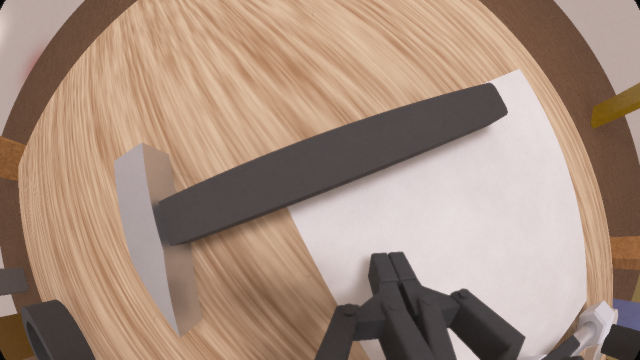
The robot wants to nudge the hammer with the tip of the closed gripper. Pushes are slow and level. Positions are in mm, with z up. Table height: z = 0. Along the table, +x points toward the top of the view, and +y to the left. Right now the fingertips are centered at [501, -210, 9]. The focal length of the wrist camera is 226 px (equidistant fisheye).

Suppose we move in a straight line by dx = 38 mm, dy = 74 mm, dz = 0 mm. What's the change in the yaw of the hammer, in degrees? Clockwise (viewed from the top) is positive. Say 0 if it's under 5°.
-27

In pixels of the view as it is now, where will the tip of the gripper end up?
[228, 183]

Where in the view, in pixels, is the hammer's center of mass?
[171, 217]

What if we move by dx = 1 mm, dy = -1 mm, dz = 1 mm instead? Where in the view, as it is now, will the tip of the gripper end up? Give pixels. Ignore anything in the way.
[388, 263]

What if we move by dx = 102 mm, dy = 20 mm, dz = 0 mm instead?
[337, 65]

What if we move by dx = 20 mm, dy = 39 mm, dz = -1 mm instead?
[301, 223]
